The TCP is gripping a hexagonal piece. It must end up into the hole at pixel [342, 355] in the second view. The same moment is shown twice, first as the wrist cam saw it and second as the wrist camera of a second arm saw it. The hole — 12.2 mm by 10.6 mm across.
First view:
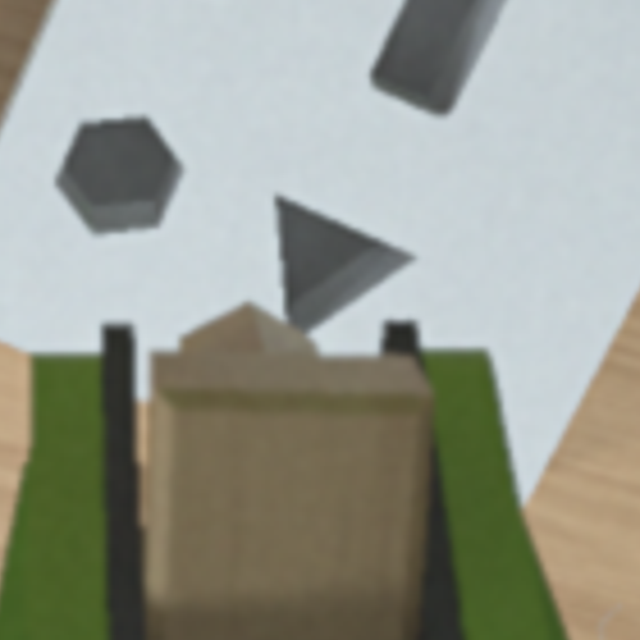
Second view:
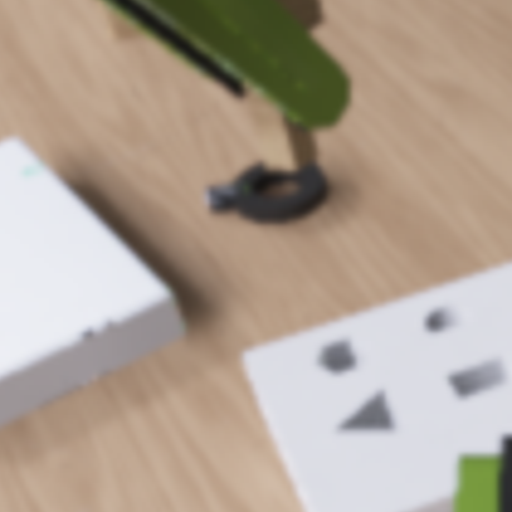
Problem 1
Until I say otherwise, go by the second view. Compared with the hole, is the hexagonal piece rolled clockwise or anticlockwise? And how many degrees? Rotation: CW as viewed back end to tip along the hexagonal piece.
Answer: 22 degrees anticlockwise
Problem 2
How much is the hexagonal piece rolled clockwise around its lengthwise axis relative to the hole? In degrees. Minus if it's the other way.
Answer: -22
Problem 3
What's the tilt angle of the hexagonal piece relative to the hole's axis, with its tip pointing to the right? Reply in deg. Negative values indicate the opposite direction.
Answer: -2
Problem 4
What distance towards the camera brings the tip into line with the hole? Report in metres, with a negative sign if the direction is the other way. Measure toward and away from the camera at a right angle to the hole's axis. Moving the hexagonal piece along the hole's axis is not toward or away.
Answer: -0.0083
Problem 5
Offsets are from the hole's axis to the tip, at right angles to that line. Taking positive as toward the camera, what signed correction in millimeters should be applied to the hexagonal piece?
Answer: -8.3 mm
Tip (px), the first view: (245, 376)
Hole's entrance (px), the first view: (119, 175)
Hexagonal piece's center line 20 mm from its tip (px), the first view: (268, 459)
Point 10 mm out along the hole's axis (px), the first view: (122, 198)
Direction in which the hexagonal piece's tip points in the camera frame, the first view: [-0.05, -0.28, 0.96]
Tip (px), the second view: (291, 154)
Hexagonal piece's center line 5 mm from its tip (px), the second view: (284, 129)
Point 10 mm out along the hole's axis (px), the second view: (332, 318)
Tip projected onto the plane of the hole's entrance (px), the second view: (354, 378)
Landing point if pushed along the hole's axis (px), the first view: (202, 212)
